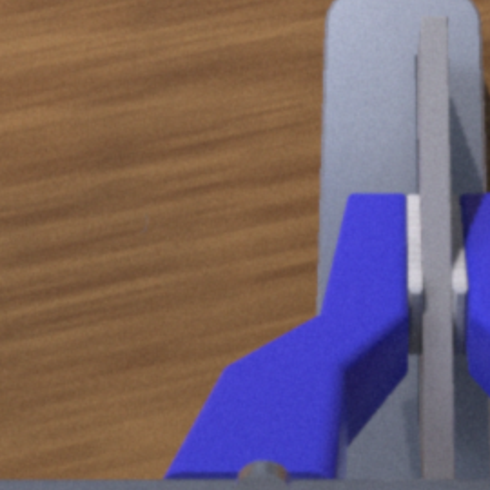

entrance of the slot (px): (429, 229)
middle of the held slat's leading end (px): (429, 231)
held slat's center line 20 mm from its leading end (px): (433, 239)
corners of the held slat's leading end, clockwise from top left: (417, 51), (438, 51), (442, 435), (419, 435)
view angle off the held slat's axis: 4°
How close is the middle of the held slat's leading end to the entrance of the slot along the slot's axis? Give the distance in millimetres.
Can't tell exactly when looking along the axis: roughly 0 to 16 mm. A side view would settle it.
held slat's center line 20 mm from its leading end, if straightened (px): (433, 239)
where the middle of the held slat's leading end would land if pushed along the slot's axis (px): (428, 229)
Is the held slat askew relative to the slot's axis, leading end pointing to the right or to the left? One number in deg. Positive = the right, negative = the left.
0
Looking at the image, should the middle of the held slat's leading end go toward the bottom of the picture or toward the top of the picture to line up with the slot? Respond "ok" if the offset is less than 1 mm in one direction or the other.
ok
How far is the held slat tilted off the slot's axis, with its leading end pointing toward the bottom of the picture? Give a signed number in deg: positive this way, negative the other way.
0
